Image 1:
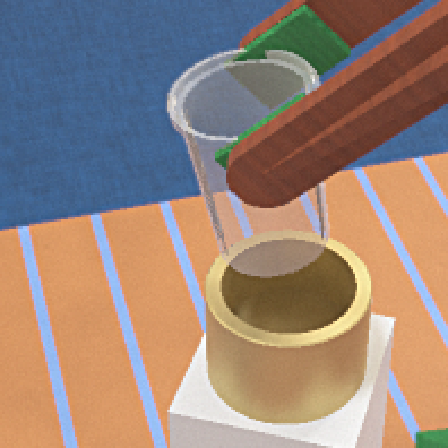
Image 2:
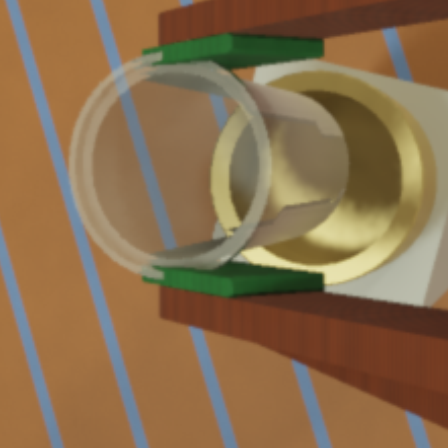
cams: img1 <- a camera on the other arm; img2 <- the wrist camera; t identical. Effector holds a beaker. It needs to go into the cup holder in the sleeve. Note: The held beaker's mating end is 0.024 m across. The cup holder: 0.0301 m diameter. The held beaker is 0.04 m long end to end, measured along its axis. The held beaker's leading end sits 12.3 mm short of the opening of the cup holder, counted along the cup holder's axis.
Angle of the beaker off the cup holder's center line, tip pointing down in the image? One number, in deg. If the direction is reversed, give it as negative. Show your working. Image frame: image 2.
Tip at (278, 165)
30 mm back along its center line: (197, 165)
If it were straight, that would be at (230, 160)
The difference has a component of 5.0 px down in the image
At about 7.24 px/mm, that's 5.0 / 7.24 = 0.7 mm
Its tail end leans asin(0.7 / 30) = 1° that way, so its tip points up in the image
Answer: -1
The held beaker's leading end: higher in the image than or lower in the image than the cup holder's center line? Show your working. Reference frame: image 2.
Tip at (278, 165), cup holder at (313, 178)
Gap along the axis ≈ 12.3 mm
Pushed straight in, it lands at (293, 167)
Its miss has a component of 11.4 px up in the image
Scale that way ≈ 5.84 px/mm
Offset = 11.4 / 5.84 = 2.0 mm
Answer: Higher
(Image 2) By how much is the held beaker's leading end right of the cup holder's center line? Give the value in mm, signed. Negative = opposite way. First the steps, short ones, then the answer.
Tip at (278, 165), cup holder at (313, 178)
Gap along the axis ≈ 12.3 mm
Pushed straight in, it lands at (293, 167)
Its miss has a component of 20.1 px left
Scale that way ≈ 5.77 px/mm
Offset = 20.1 / 5.77 = 3.5 mm
Answer: -3.5
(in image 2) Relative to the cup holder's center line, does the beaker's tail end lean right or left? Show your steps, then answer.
Tip at (278, 165)
30 mm back along its center line: (197, 165)
If it were straight, that would be at (230, 160)
The difference has a component of 34.3 px left
At about 6.98 px/mm, that's 34.3 / 6.98 = 4.9 mm
Its tail end leans asin(4.9 / 30) = 9° that way, so its tip points right
Answer: Left
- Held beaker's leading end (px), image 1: (274, 237)
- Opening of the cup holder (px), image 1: (289, 284)
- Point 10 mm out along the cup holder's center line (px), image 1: (290, 251)
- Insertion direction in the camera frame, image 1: [-0.09, 0.78, 0.62]
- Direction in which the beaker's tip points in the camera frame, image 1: [0.07, 0.76, 0.65]
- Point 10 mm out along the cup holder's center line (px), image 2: (302, 177)
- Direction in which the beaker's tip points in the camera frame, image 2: [0.46, -0.01, 0.89]
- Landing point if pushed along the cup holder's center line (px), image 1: (273, 278)
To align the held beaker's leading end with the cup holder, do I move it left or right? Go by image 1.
Right
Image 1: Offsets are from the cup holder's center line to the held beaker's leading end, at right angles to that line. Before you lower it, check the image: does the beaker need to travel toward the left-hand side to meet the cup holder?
No
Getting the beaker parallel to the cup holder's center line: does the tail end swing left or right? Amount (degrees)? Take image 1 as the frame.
Right, 9°
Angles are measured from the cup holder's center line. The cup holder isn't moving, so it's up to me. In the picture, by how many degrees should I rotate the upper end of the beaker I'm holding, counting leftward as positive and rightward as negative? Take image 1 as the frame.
-9°
